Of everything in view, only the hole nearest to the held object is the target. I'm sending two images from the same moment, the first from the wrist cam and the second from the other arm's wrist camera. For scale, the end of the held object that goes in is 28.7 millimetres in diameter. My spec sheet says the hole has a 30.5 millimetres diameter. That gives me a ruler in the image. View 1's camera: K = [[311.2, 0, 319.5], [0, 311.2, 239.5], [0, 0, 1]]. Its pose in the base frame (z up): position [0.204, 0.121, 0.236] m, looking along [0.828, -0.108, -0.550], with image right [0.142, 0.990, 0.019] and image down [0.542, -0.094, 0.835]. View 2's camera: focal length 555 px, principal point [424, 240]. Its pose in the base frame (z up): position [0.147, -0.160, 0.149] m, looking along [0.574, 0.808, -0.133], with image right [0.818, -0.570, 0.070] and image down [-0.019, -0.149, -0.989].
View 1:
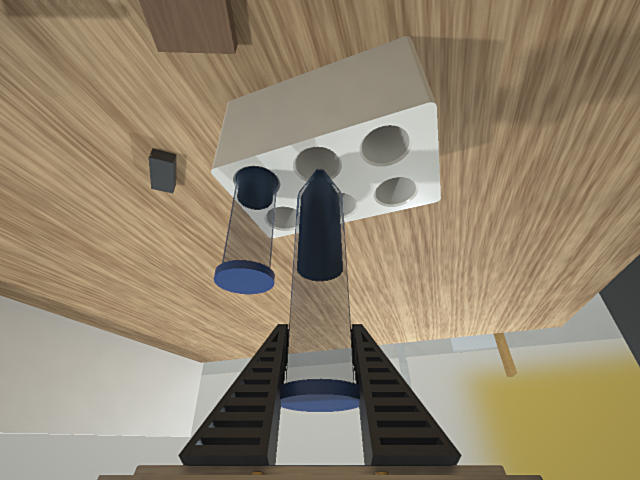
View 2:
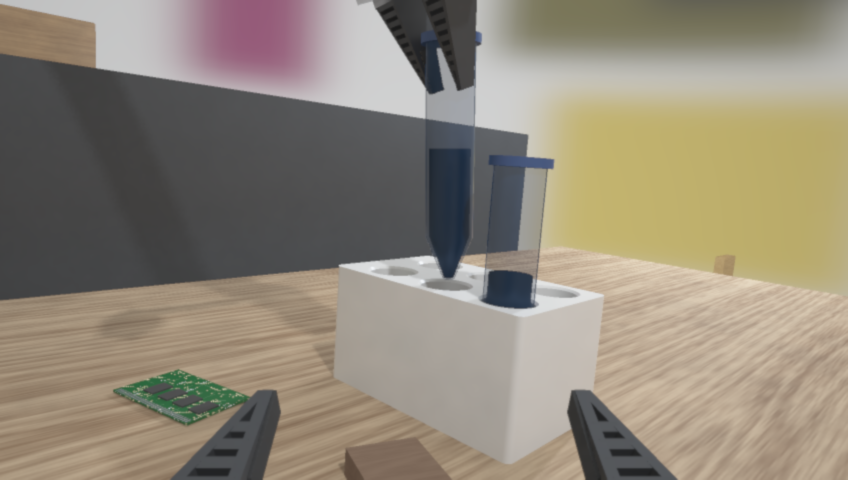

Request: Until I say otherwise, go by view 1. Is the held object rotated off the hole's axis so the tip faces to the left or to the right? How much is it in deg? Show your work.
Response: Tip at [320, 172]
50 mm back along its center line: [320, 228]
If it were straight, that would be at [321, 232]
The difference has a component of 1.5 px to the left
At about 1.7 px/mm, that's 1.5 / 1.7 = 0.9 mm
Its rear end leans asin(0.9 / 50) = 1° that way, so its tip points to the right
Final answer: Right, 1°

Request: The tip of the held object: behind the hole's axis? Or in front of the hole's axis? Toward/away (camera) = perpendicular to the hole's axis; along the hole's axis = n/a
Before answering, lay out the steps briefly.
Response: View 1: tip at [320, 172], hole at [317, 166]
View 2: tip at [448, 278], hole at [445, 284]
Let g be the gap along the axis, d the offset away from view 1's camera, and s the offset to the right in view 1
s ≈ 1.6 mm
In view 1 it looks 4.3 mm out along the axis: 0.69 g + 0.73 d = 4.3
In view 2 it looks 3.8 mm out along the axis: 0.98 g + 0.11 d + 0.18 s = 3.8
Solving: g = 3.3 mm, d = 2.8 mm
Final answer: Behind

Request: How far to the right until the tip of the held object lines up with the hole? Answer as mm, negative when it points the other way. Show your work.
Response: Tip at [320, 172], hole at [317, 166]
Gap along the axis ≈ 3.3 mm
Pushed straight in, it lands at [319, 169]
Its miss has a component of 2.3 px to the right
Scale that way ≈ 1.46 px/mm
Offset = 2.3 / 1.46 = 1.6 mm
Final answer: -1.6

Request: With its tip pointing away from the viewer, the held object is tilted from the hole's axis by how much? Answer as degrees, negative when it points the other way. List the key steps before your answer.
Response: If it were straight, the held object would be seen about 44° from end-on
It's seen about 40° from end-on
Its rear end leans 44 - 40 = 4° toward the viewer, so its tip points away from the viewer
Final answer: 4
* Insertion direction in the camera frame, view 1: [-0.02, -0.84, 0.55]
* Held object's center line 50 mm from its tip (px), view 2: [449, 197]
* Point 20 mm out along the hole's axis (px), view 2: [448, 252]
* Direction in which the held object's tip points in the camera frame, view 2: [0.00, 0.98, 0.19]
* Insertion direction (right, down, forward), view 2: [-0.07, 0.99, 0.13]
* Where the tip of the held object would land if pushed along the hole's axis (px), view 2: [448, 283]
